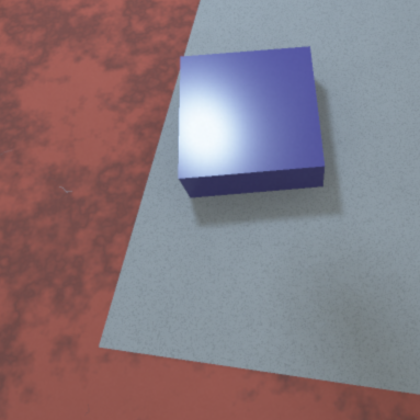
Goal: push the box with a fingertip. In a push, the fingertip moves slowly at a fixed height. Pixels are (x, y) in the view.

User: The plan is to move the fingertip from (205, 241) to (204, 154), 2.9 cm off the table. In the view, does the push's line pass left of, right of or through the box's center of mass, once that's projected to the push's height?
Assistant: Left of it

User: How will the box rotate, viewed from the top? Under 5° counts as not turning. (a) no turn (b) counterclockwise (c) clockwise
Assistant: c
